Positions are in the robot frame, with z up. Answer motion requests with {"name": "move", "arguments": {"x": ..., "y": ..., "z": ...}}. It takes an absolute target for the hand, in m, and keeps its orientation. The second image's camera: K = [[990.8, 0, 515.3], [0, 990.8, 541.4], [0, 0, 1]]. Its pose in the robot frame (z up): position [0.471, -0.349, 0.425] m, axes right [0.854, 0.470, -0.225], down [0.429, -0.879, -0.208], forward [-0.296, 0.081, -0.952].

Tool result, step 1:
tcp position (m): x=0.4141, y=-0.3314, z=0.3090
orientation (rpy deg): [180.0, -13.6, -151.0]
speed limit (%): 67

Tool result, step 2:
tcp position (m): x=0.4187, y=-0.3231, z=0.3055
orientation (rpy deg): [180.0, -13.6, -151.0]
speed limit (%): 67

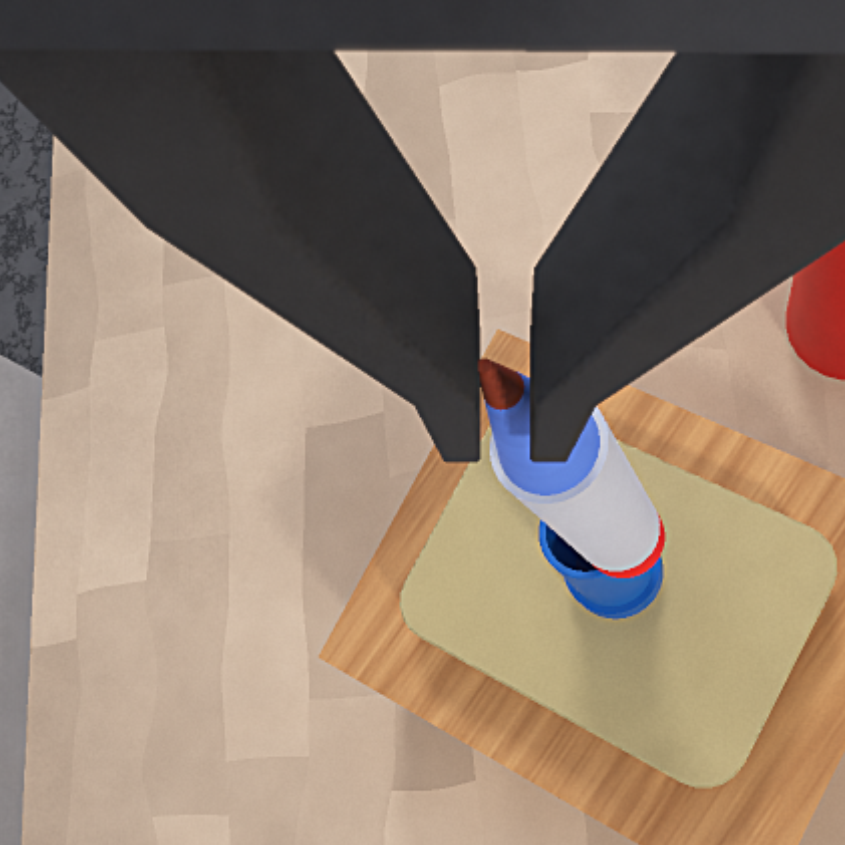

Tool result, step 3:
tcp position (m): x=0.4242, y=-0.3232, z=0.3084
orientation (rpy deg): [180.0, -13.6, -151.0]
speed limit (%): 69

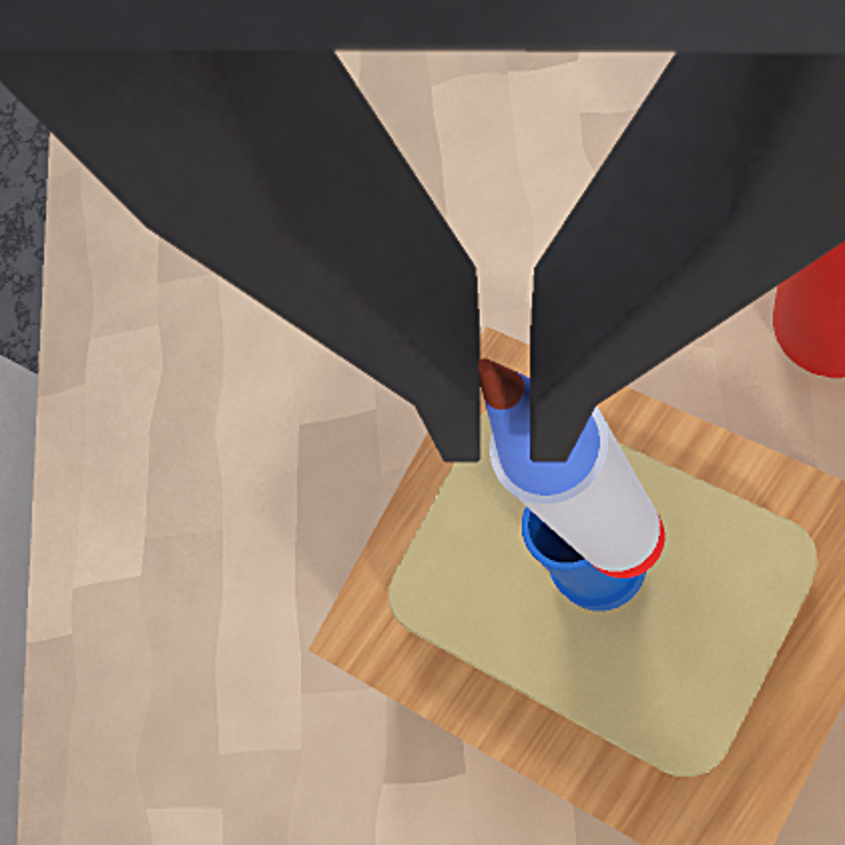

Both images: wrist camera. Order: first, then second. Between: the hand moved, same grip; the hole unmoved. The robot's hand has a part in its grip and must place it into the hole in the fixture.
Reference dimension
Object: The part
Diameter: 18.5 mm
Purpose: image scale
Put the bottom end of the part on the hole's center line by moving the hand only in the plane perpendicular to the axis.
{"name": "move", "arguments": {"x": 0.4097, "y": -0.3252, "z": 0.3084}}
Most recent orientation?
[180.0, -13.6, -151.0]
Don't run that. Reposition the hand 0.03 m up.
{"name": "move", "arguments": {"x": 0.4242, "y": -0.3232, "z": 0.3384}}
